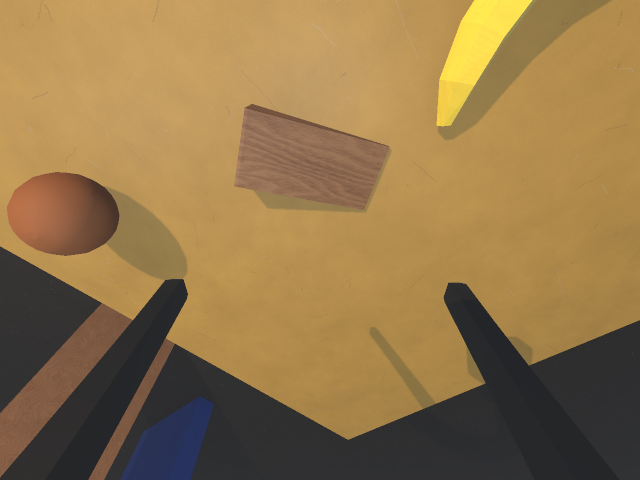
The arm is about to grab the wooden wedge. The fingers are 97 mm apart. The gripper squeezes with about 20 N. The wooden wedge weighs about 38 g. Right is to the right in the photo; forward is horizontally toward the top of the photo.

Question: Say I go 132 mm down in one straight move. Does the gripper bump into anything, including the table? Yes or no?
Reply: Yes
